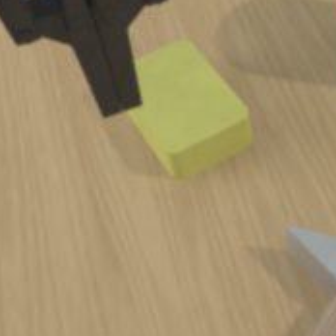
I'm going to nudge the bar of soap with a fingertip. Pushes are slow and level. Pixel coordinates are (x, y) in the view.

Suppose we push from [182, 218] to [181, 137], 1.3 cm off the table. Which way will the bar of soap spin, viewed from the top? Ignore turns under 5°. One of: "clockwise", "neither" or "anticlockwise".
neither
